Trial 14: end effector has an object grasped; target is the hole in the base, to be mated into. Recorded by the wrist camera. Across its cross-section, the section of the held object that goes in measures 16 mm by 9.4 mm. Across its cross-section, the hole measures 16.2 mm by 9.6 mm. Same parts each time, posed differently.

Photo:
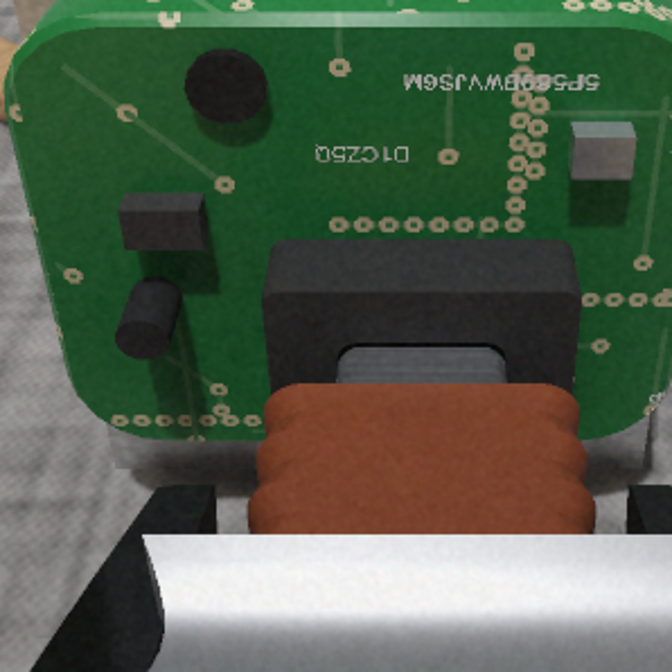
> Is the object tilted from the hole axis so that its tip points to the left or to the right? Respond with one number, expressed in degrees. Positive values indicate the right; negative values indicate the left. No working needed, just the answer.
0
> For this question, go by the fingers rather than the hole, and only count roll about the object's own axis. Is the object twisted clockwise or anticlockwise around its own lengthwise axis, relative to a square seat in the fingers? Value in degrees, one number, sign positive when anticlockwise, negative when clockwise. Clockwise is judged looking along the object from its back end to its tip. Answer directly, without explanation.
0
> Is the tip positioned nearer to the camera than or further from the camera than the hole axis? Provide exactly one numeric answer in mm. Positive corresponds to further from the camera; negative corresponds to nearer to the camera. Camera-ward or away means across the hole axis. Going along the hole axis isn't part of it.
0
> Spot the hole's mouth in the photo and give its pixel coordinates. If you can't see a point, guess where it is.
(421, 378)

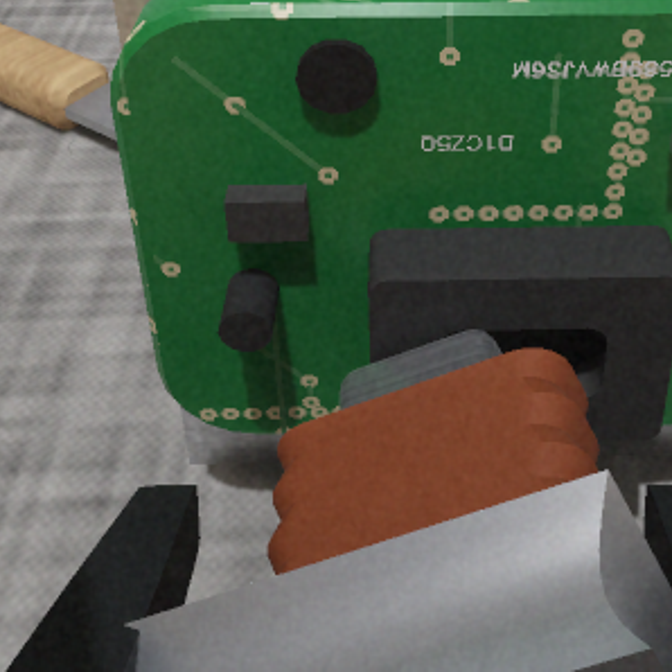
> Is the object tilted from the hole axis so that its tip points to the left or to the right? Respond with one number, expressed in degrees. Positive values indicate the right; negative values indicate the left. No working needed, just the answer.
-1
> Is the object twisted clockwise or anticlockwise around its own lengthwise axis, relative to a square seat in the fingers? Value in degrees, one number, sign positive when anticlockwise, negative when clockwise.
24
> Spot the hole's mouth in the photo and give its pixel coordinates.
(522, 365)

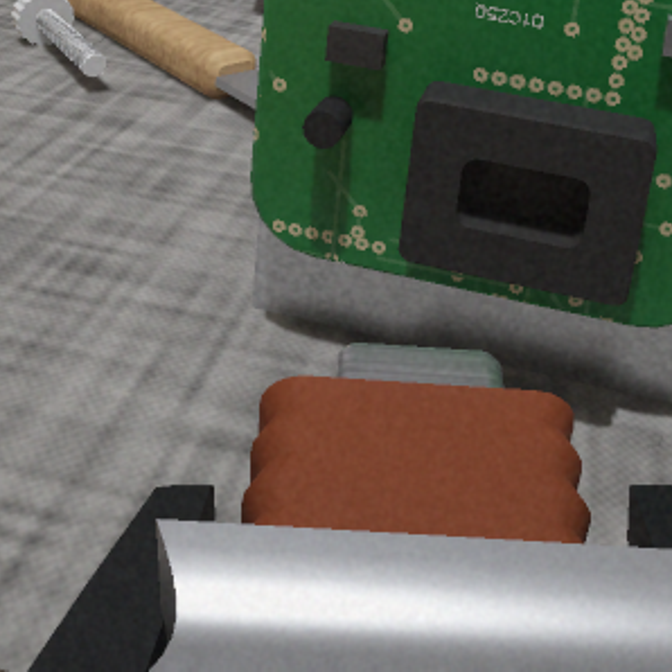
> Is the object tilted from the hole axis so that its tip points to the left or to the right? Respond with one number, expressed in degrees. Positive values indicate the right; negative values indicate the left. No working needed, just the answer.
-14
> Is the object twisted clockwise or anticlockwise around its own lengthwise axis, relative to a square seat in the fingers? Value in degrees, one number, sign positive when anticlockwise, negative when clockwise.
-5
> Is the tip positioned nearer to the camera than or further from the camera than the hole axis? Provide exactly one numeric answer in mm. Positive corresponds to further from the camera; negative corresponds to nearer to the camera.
6
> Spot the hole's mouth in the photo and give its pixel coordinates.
(522, 203)

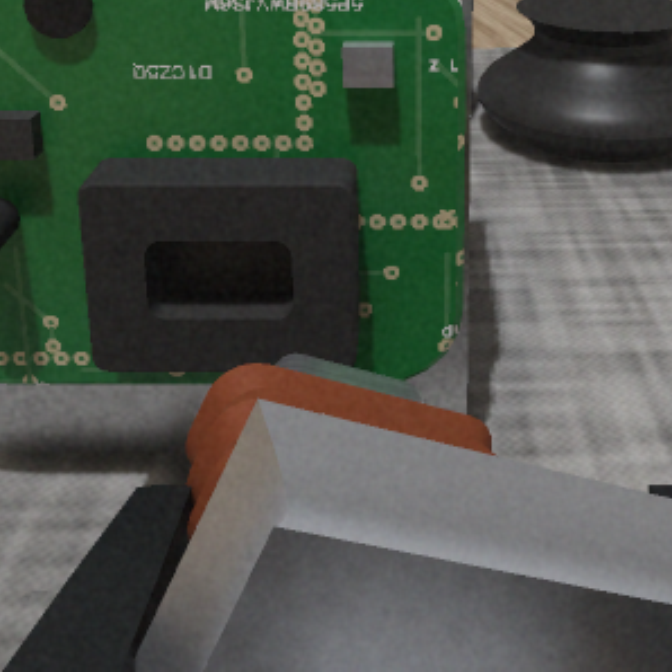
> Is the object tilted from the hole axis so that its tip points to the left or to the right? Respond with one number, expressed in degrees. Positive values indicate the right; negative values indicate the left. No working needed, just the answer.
-14
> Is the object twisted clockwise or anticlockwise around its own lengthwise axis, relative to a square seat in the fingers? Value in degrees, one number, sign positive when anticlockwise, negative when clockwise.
-26
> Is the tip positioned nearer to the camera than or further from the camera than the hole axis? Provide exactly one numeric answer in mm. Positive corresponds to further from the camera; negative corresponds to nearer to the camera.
2
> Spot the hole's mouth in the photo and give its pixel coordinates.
(219, 280)

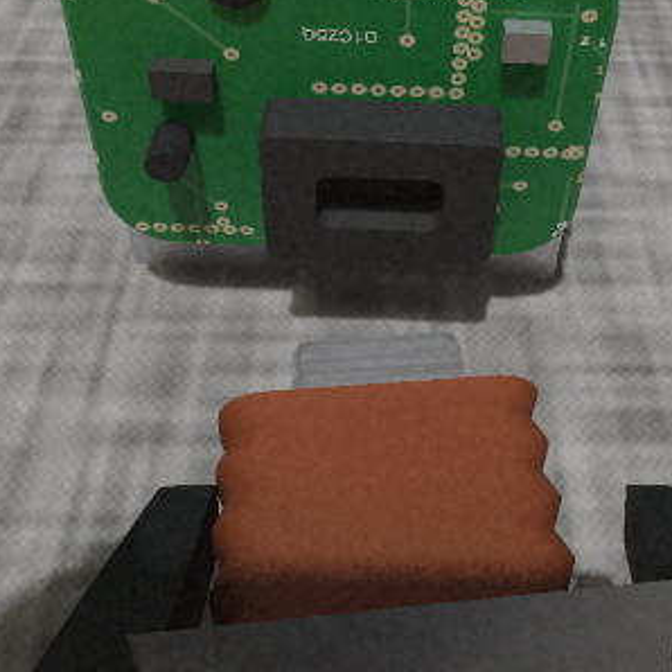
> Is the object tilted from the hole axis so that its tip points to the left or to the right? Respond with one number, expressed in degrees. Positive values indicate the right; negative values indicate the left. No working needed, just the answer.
-7
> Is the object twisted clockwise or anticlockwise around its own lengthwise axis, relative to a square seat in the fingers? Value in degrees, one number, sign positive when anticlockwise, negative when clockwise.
-4
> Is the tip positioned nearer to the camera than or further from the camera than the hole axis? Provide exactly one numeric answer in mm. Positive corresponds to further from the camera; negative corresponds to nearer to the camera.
-11
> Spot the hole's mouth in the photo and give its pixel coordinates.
(379, 204)

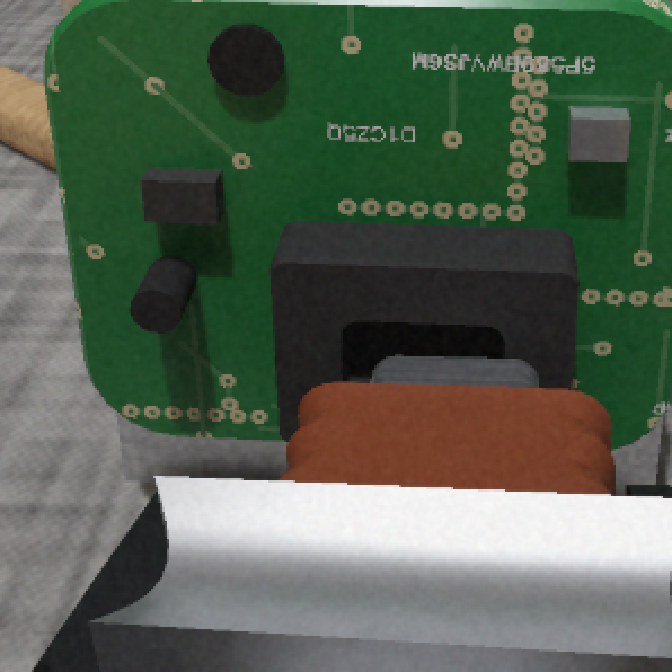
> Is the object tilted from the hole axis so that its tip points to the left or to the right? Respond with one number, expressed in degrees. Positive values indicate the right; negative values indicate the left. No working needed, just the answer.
3
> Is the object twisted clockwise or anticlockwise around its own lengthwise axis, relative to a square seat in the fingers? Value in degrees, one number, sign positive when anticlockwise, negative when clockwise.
3
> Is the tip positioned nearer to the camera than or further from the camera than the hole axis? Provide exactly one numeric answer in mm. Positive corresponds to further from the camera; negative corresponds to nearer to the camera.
2
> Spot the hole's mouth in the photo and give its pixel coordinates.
(422, 363)
